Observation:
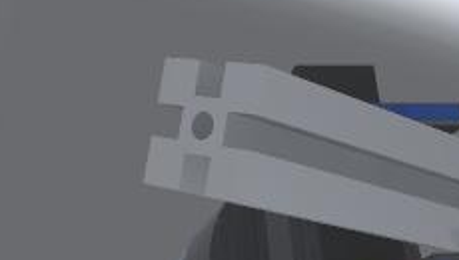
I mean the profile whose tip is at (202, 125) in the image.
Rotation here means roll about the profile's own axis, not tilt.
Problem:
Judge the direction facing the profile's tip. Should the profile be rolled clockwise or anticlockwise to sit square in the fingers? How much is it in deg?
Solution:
18 deg anticlockwise
